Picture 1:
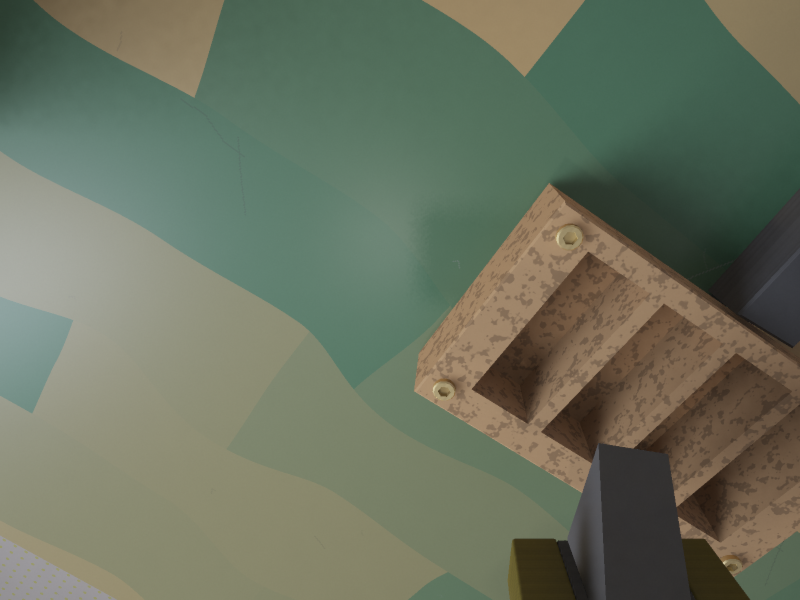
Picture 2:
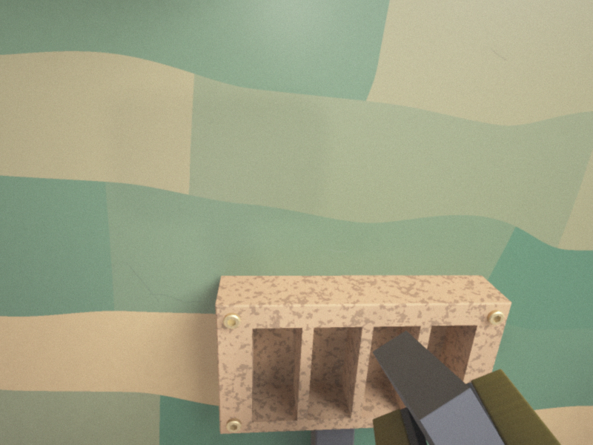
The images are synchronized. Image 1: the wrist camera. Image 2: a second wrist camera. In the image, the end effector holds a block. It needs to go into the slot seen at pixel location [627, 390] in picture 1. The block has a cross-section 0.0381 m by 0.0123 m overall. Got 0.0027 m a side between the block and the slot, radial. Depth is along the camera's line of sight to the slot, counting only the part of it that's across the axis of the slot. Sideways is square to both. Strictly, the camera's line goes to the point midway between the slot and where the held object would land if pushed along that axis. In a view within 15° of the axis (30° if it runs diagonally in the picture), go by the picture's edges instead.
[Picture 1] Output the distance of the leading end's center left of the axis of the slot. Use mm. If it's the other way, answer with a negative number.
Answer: 13
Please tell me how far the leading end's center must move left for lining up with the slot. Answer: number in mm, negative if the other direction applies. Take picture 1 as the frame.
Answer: -13
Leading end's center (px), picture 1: (611, 500)
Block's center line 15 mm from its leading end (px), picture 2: (441, 419)
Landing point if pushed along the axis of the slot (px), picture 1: (585, 430)
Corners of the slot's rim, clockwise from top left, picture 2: (373, 326), (421, 325), (403, 416), (360, 418)
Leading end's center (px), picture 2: (420, 393)
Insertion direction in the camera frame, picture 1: [0.09, -0.39, 0.92]
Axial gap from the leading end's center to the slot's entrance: 24 mm
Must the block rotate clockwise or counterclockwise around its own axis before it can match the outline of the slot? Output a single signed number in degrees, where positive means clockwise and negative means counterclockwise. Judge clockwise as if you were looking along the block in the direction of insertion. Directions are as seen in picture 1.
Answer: 33
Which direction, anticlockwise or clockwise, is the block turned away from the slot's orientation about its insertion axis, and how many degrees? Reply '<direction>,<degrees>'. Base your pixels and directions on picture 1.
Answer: anticlockwise,33
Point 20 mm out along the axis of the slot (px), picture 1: (655, 442)
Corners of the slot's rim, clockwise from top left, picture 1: (664, 303), (723, 343), (595, 465), (540, 432)
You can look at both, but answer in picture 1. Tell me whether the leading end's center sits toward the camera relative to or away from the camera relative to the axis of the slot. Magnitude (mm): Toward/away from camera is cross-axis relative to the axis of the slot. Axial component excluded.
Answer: 7 mm away
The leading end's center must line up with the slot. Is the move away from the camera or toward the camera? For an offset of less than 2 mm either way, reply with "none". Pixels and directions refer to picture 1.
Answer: Toward
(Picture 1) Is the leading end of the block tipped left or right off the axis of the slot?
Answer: Right
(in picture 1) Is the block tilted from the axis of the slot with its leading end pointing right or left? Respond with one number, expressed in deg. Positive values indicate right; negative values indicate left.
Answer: 16
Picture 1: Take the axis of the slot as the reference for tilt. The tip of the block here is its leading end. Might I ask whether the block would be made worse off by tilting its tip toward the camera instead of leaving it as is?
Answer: Yes
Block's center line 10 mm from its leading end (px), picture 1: (614, 546)
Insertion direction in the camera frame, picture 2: [-0.08, -0.36, 0.93]
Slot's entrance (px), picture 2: (389, 374)
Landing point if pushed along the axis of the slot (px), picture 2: (395, 342)
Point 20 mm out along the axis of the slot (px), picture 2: (408, 418)
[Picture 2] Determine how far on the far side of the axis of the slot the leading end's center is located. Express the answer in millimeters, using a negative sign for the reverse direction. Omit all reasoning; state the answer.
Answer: -13
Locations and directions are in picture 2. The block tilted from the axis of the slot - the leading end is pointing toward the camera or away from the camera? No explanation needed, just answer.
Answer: Away
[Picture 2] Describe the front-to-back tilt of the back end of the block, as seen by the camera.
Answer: Leaning toward the camera
